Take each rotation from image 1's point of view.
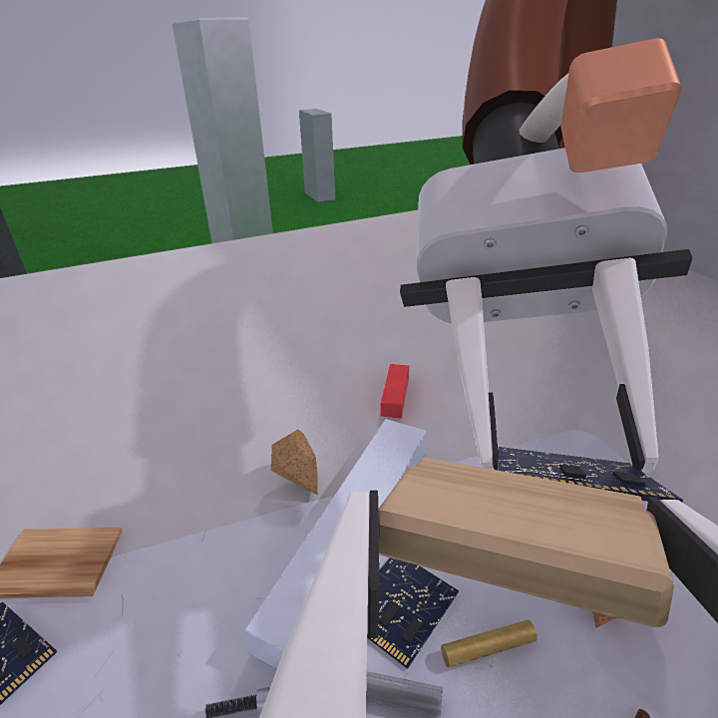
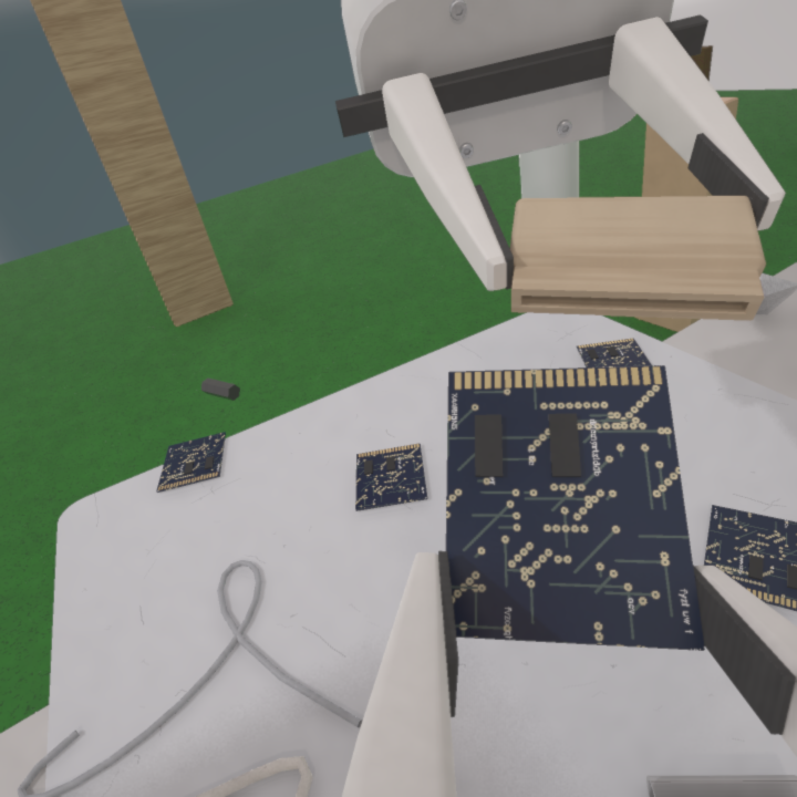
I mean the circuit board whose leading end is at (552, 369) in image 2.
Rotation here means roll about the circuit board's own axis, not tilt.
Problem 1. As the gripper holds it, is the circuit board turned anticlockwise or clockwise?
Clockwise
